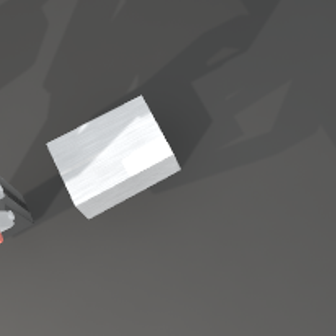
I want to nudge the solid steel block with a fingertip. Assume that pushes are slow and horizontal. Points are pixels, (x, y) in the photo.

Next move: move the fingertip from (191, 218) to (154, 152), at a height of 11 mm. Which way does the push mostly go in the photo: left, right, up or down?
up

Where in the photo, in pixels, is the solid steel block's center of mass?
(115, 157)

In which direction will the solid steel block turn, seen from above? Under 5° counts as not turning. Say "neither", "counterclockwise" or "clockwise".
counterclockwise
